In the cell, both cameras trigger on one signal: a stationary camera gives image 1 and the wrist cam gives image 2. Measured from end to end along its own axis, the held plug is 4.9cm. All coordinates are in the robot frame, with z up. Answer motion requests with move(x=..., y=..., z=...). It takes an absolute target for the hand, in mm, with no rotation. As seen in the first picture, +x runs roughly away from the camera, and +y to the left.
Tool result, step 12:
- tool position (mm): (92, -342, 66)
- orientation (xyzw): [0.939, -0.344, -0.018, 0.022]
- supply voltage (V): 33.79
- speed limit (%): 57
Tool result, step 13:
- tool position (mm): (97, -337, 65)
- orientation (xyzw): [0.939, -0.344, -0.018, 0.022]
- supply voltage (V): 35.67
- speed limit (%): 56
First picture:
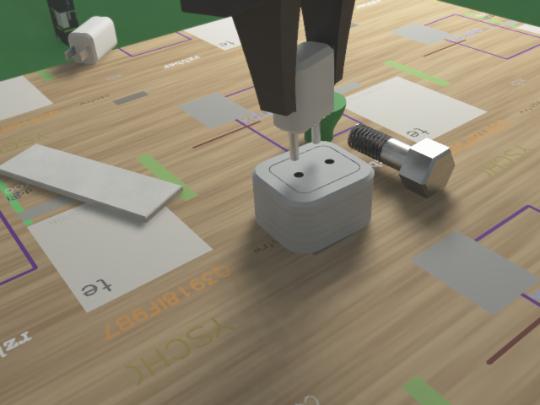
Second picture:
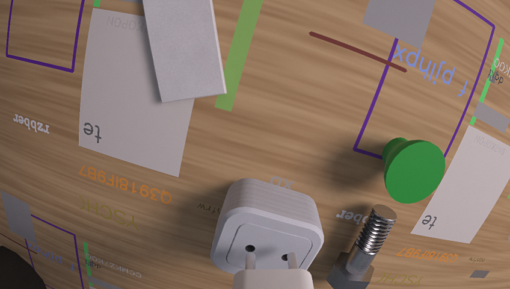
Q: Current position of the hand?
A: (97, -337, 65)

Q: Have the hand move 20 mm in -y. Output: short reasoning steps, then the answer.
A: Now at (97, -337, 65)
Move by (0, -20, 0)
x: 97 + 0 = 97
y: -337 - 20 = -357
z: 65 + 0 = 65
So: move(x=97, y=-357, z=65)

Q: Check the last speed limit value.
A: 56%

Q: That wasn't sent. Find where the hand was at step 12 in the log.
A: (92, -342, 66)

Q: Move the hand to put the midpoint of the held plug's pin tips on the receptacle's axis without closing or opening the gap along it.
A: move(x=92, y=-341, z=65)
